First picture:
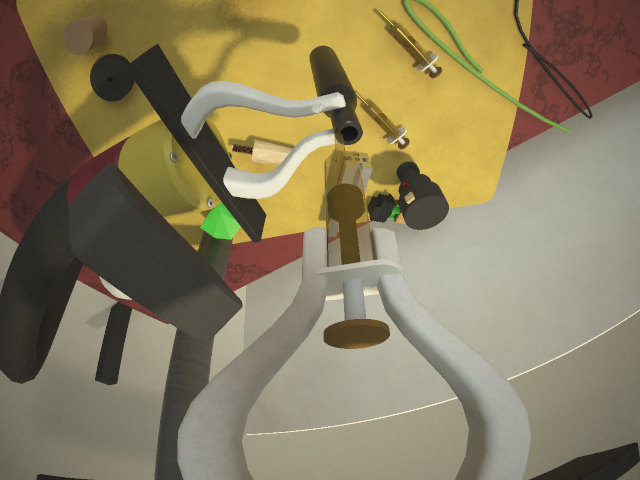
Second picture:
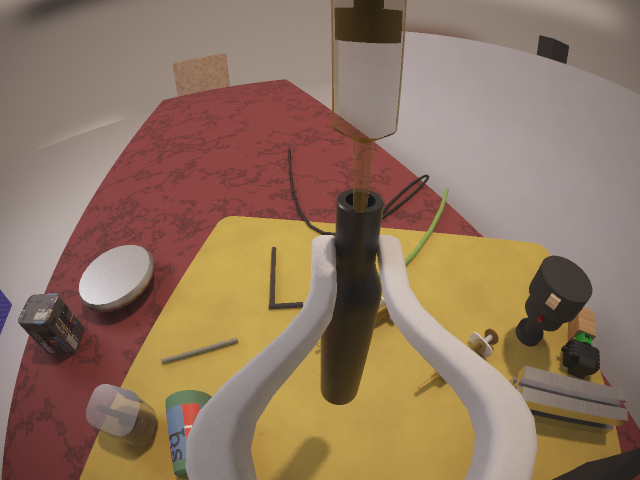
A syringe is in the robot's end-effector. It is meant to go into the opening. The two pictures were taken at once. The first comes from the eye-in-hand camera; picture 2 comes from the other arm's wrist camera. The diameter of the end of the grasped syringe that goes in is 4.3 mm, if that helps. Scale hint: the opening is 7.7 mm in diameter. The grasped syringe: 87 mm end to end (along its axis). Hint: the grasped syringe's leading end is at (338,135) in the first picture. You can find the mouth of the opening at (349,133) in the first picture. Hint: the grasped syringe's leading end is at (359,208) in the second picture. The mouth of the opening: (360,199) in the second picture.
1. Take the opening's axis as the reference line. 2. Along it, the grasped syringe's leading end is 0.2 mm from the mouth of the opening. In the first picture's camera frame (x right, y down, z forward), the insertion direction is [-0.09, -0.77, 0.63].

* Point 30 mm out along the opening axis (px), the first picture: (362,177)
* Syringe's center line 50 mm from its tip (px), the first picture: (347,222)
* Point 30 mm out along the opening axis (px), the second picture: (369,79)
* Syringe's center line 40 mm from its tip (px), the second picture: (368,33)
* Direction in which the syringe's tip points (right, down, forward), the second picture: [0.03, 0.73, 0.69]
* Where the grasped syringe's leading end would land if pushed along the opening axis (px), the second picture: (359,209)
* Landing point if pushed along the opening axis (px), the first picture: (338,135)
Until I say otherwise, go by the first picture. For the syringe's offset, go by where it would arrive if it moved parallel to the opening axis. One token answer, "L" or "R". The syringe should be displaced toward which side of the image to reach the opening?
R
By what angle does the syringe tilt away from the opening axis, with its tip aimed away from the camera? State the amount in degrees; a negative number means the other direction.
1.4
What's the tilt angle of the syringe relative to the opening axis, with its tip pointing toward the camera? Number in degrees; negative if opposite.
-1.4
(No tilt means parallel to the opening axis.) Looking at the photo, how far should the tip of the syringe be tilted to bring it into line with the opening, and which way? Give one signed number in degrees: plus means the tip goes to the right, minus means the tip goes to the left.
-4.4°
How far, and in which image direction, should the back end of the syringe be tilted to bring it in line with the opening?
4.4° to the right
